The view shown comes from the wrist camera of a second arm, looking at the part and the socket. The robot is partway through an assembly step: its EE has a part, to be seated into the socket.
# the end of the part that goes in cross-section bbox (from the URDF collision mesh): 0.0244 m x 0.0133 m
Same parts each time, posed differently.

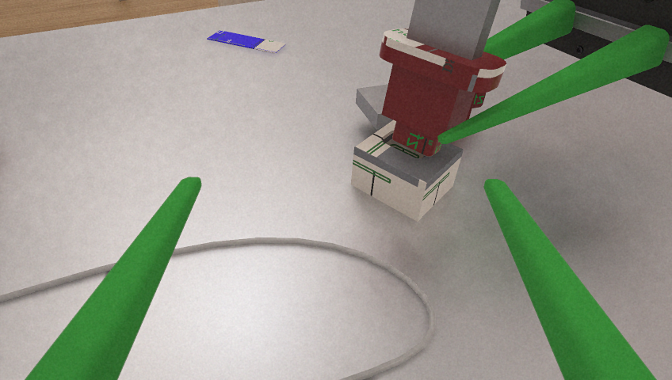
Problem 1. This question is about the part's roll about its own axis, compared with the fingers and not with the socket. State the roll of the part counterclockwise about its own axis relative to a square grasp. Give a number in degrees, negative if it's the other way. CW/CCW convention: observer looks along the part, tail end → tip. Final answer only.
26

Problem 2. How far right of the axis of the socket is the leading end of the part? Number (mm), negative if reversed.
4.7

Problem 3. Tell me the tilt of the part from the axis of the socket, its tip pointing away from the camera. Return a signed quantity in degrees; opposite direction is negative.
-8

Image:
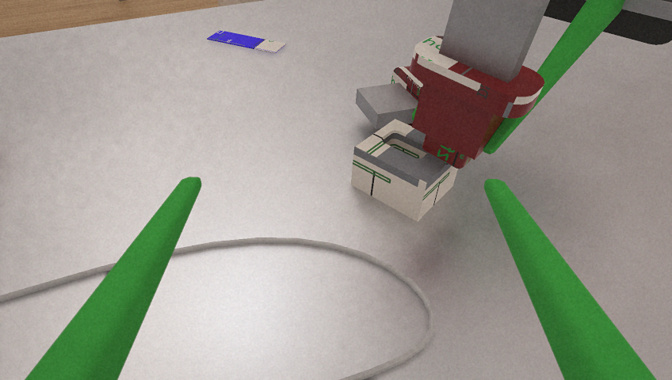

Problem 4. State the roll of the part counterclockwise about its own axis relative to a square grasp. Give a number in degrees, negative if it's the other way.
0

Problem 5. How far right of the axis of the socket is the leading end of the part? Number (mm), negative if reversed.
21.3

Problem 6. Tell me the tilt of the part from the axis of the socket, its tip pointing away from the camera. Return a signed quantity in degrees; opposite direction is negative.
2

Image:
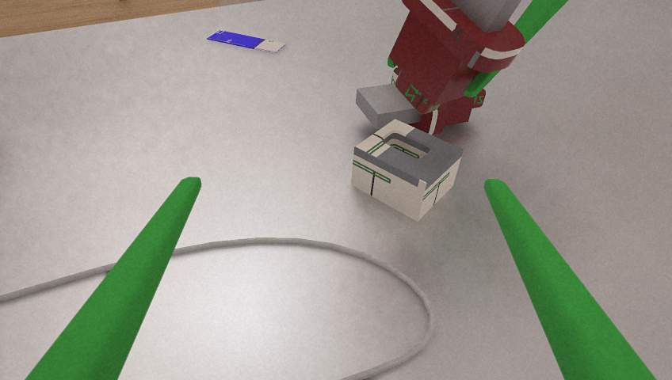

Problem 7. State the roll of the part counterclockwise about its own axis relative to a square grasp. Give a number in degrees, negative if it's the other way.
-14

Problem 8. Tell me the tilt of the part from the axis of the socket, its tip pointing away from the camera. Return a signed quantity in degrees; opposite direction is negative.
9

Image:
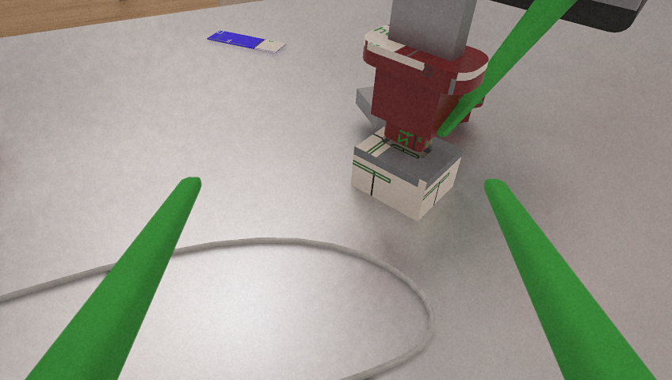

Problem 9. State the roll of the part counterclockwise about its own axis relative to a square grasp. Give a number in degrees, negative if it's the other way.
0

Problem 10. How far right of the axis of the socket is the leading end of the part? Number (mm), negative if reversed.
0.0

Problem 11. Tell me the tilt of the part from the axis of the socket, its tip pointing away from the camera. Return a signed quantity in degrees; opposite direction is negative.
0

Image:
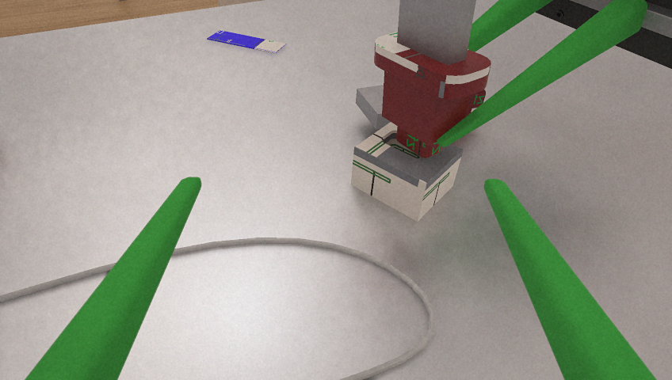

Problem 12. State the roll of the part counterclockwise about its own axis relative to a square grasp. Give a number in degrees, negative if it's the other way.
0

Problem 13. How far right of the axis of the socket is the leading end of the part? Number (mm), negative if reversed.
6.3

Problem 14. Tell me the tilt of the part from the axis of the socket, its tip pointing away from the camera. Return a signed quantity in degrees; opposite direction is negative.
-2

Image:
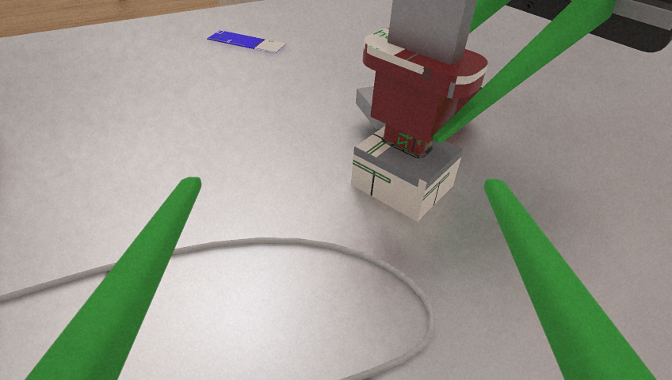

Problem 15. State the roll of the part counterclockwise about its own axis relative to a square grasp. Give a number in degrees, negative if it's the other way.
10

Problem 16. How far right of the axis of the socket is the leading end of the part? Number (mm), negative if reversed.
-0.1

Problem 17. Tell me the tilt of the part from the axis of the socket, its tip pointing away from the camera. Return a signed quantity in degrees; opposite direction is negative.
0

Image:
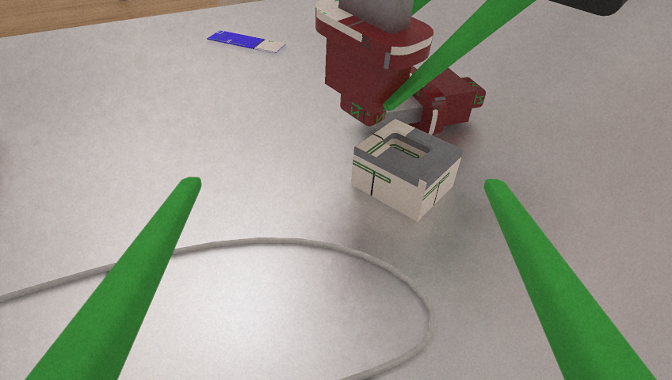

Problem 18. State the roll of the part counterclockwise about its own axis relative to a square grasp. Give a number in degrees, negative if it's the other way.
0

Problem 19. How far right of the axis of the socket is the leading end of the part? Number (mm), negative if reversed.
-26.0

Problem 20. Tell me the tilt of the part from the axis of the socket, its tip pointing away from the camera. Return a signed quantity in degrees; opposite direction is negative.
4

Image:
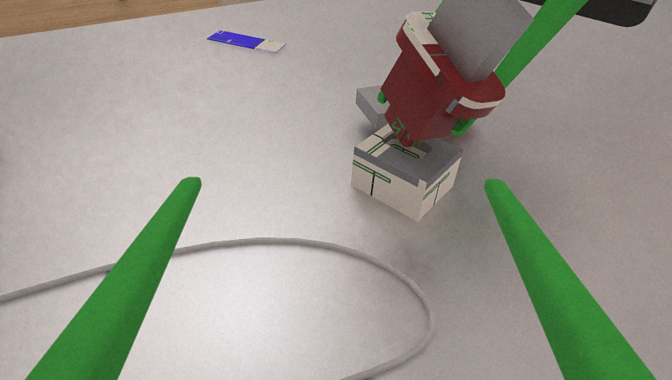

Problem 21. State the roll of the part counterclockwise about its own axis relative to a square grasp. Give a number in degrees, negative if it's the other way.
-21

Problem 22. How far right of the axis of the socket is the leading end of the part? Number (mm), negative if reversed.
-3.8

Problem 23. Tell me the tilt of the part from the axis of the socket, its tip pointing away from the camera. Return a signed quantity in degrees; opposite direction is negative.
10
